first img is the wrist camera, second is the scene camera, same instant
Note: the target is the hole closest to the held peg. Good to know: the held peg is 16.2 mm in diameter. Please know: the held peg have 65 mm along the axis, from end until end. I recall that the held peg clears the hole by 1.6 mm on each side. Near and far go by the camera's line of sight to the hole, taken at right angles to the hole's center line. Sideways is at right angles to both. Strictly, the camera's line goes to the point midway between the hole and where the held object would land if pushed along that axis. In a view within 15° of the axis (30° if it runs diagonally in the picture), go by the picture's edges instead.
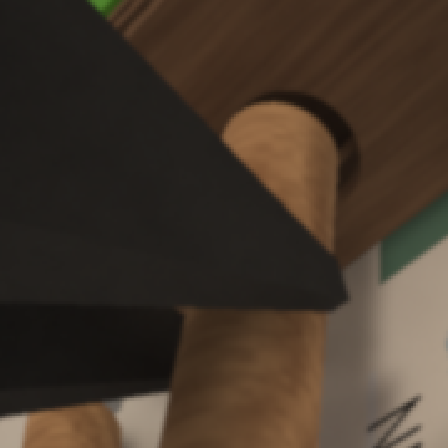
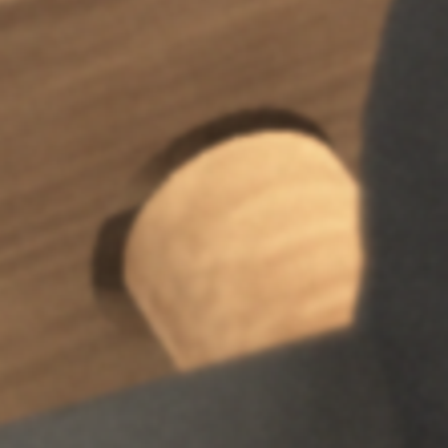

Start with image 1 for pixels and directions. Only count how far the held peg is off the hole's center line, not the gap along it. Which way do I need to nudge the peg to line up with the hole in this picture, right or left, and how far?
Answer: Right, 2 mm
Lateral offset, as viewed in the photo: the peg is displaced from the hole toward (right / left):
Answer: Left
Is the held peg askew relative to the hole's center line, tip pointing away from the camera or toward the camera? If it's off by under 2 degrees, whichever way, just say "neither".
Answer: Toward
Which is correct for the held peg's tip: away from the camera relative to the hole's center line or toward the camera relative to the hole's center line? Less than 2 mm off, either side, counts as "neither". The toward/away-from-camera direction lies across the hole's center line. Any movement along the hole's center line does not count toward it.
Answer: neither
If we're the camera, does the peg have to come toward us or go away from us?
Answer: away from us
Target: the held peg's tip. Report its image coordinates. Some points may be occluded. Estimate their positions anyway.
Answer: (280, 155)
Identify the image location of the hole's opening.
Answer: (293, 159)
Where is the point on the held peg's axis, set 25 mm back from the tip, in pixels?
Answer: (265, 265)
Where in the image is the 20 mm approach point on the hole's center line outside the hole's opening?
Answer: (285, 232)
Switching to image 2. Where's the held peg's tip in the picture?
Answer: (229, 219)
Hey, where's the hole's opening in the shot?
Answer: (216, 226)
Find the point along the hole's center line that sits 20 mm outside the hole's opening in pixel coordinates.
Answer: (375, 411)
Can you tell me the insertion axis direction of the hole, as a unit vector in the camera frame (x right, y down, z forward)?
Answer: [-0.49, -0.56, 0.67]
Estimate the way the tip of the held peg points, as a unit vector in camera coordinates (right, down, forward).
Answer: [-0.42, -0.62, 0.66]
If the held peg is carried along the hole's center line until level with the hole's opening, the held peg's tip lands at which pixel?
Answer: (214, 202)
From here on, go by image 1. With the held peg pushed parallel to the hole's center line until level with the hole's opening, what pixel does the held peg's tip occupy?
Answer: (281, 148)
